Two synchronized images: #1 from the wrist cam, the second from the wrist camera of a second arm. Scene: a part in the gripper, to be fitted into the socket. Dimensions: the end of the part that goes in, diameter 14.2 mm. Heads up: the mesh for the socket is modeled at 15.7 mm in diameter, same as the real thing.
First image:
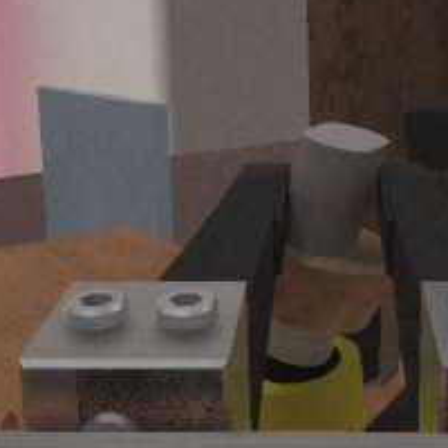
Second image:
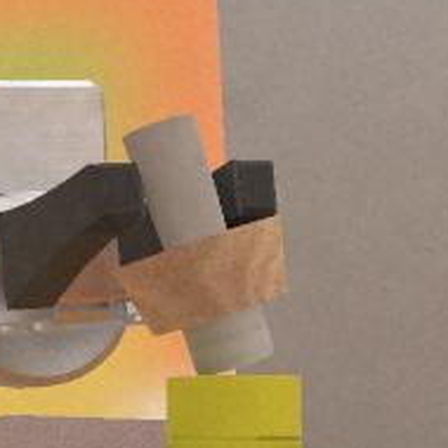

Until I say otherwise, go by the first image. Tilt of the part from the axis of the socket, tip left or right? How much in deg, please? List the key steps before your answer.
Tip at (293, 347)
30 mm back along its center line: (331, 197)
If it were straight, that would be at (273, 195)
The difference has a component of 57.6 px right
At about 5.59 px/mm, that's 57.6 / 5.59 = 10.3 mm
Its back end leans asin(10.3 / 30) = 20° that way, so its tip points left
Final answer: Left, 20 degrees

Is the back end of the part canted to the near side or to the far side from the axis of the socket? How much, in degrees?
0 degrees

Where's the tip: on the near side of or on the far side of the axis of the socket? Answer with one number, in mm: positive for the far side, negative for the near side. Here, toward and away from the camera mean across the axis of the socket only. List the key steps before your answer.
The first image: tip at (293, 347), socket at (296, 360)
The second image: tip at (236, 363), socket at (233, 377)
Let g be the gap along the axis, d the offset away from the first image's camera, and s the offset to the right in the first image
s ≈ -0.3 mm
In the first image it looks 2.4 mm out along the axis: 0.88 g + 0.47 d = 2.4
In the second image it looks 2.4 mm out along the axis: 1.0 g + 0.04 d + 0.02 s = 2.4
Solving: g = 2.4 mm, d = 0.7 mm
Final answer: 0.7
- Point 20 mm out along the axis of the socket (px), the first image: (283, 261)
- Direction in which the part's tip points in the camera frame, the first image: [-0.23, 0.95, 0.23]
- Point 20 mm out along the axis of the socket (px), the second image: (232, 264)
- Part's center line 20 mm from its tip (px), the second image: (199, 254)
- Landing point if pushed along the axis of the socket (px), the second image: (236, 377)
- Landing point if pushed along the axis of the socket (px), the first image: (295, 359)

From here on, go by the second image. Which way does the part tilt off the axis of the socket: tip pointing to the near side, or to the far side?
Far side
